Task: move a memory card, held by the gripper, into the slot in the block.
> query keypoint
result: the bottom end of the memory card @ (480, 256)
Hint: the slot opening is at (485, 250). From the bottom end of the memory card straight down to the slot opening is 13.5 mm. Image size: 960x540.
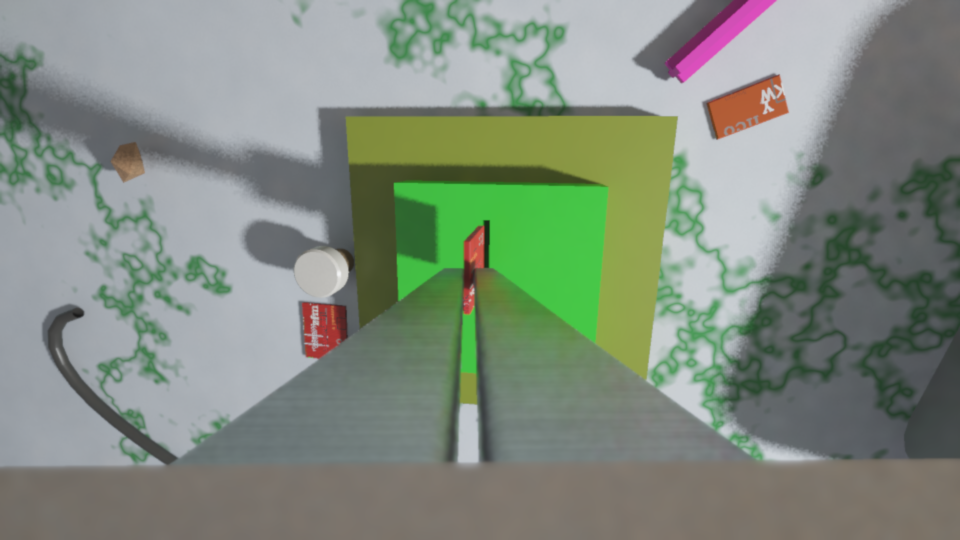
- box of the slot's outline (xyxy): [481, 219, 490, 279]
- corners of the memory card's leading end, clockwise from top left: (478, 225), (484, 225), (483, 286), (478, 285)
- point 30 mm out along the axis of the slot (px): (474, 267)
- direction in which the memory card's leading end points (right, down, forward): [0.14, -0.25, 0.96]
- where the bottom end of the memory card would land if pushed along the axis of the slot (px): (485, 249)
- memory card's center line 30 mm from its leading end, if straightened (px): (467, 277)
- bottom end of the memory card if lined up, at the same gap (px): (481, 257)
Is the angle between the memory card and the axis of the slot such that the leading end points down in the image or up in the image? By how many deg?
0 degrees
